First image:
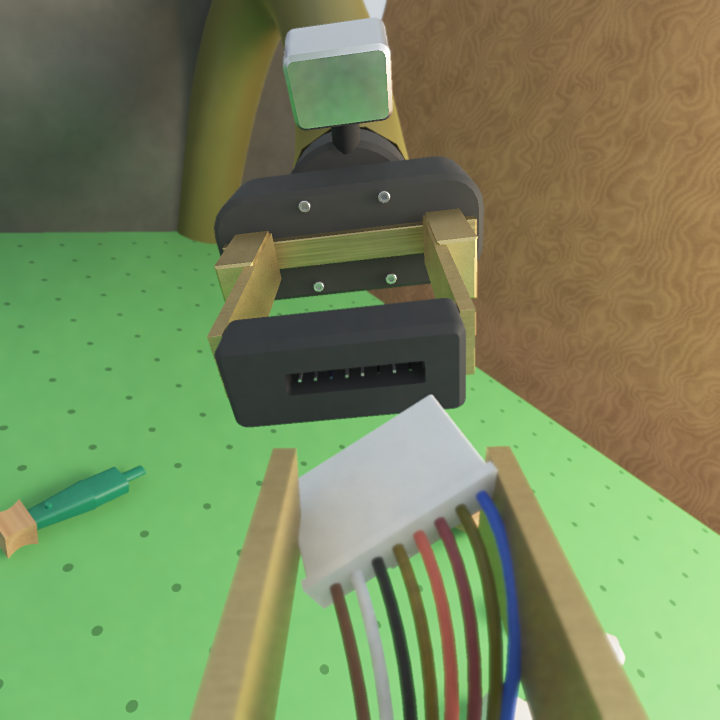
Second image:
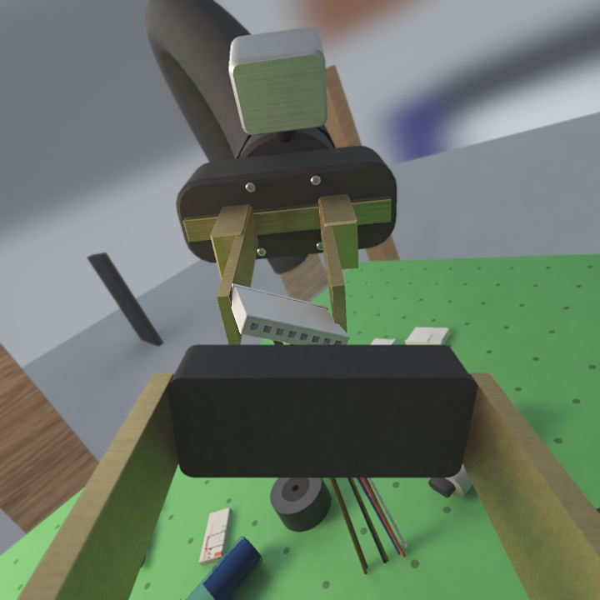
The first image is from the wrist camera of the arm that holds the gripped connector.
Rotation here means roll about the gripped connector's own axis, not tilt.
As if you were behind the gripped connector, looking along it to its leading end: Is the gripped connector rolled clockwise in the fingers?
no

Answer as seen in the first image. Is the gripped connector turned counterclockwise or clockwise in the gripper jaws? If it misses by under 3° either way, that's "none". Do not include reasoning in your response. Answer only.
counterclockwise

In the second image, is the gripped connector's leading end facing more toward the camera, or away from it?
toward

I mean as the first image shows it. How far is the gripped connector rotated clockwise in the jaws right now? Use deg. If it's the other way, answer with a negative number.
-27

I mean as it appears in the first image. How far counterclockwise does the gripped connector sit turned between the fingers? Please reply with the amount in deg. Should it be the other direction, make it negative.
+27
